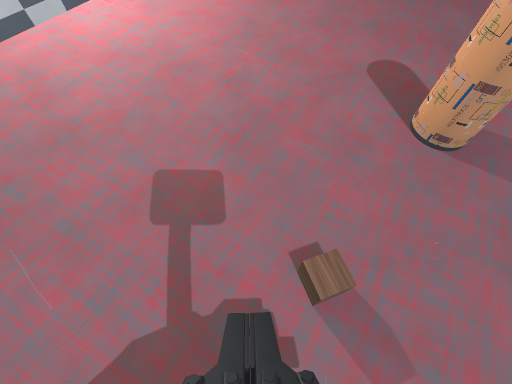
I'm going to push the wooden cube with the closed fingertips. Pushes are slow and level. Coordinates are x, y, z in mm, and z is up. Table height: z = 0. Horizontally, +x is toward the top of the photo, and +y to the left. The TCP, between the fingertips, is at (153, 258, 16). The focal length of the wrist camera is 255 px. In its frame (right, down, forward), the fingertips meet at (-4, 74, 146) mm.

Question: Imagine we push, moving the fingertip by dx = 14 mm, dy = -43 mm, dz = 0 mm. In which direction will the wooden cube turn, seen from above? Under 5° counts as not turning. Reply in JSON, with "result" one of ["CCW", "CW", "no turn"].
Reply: {"result": "CCW"}

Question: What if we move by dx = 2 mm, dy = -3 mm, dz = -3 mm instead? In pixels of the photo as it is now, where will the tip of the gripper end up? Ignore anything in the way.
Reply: (254, 317)

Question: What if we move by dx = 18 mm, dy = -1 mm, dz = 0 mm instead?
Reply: (251, 288)
